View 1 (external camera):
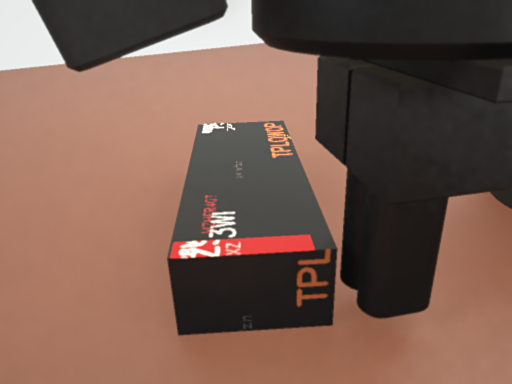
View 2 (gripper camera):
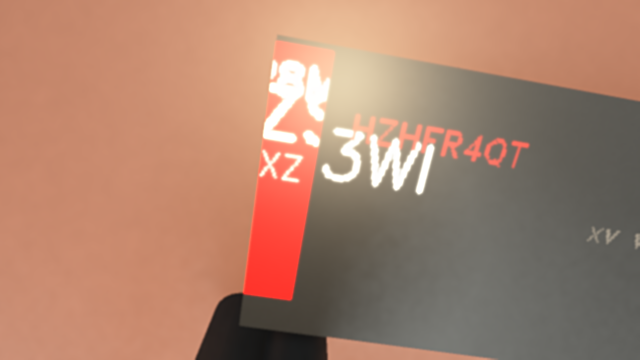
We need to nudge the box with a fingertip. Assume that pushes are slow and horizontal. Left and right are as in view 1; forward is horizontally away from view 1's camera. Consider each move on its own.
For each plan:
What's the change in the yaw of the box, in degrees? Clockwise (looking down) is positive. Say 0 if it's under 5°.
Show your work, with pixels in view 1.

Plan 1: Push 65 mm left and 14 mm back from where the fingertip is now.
Center of mass: (246, 196)
Path: (381, 291) to (182, 325)
Looking along the push, its line passes 70 mm left of the center of mass.
Pushing on the left turns it clockwise.
Answer: 34

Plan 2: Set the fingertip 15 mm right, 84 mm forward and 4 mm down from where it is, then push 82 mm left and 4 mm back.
Center of mass: (246, 196)
Path: (367, 193) to (209, 201)
Looking along the push, its line passes 19 mm right of the center of mass.
Pushing on the right turns it counterclockwise.
Answer: -39

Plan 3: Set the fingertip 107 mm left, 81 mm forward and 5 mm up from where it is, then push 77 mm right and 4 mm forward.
Center of mass: (246, 196)
Path: (128, 186) to (280, 178)
Looking along the push, its line passes 23 mm left of the center of mass.
Pushing on the left turns it clockwise.
Answer: 39

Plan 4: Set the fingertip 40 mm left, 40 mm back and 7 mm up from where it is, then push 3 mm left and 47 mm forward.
Center of mass: (246, 196)
Path: (264, 378) to (254, 266)
Looking along the push, its line passes 1 mm right of the center of mass.
That leaves almost no lever to turn it.
Answer: 0

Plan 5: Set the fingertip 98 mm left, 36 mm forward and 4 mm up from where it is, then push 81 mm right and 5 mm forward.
Center of mass: (246, 196)
Path: (120, 233) to (316, 222)
Looking along the push, its line passes 23 mm right of the center of mass.
Pushing on the right turns it counterclockwise.
Answer: -46
